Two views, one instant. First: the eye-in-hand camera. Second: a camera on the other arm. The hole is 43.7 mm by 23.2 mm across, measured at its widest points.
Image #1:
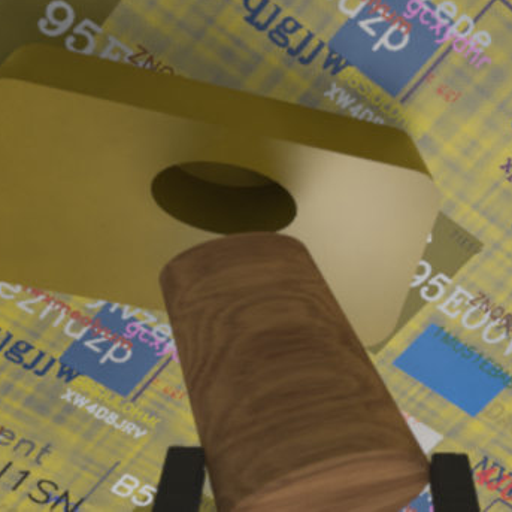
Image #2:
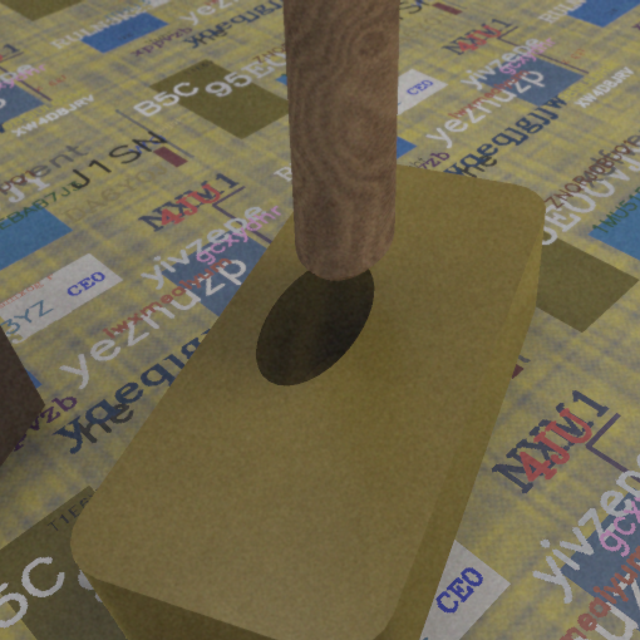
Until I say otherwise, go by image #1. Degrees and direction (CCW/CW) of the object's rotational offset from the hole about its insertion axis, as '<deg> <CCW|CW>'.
15 CCW
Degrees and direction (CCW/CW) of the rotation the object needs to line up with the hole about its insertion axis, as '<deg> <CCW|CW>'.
15 CW
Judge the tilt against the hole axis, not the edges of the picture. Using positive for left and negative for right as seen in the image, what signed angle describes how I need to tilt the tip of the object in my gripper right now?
-14°
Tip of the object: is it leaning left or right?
Left.
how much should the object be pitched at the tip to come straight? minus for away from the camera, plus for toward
-2°
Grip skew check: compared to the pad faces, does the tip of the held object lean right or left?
Left
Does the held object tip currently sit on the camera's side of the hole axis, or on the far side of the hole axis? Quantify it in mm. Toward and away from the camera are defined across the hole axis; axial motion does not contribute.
8.3 mm to the far side
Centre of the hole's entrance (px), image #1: (225, 199)
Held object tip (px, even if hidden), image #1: (234, 264)
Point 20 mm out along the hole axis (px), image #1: (223, 234)
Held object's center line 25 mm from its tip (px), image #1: (258, 321)
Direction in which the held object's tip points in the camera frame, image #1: [-0.32, -0.39, 0.87]
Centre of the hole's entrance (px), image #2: (317, 317)
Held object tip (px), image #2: (346, 237)
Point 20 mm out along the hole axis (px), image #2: (306, 250)
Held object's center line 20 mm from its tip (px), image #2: (344, 147)
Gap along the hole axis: 21.5 mm
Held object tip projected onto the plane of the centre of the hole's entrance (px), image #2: (354, 309)
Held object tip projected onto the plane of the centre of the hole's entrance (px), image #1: (235, 225)
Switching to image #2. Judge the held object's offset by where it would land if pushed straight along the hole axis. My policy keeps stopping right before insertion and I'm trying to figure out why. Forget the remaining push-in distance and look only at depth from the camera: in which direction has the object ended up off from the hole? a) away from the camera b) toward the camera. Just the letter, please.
a
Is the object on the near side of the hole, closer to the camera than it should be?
No
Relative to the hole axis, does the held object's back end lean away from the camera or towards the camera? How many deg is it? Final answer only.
13 deg away
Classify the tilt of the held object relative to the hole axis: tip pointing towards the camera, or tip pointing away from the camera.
Towards
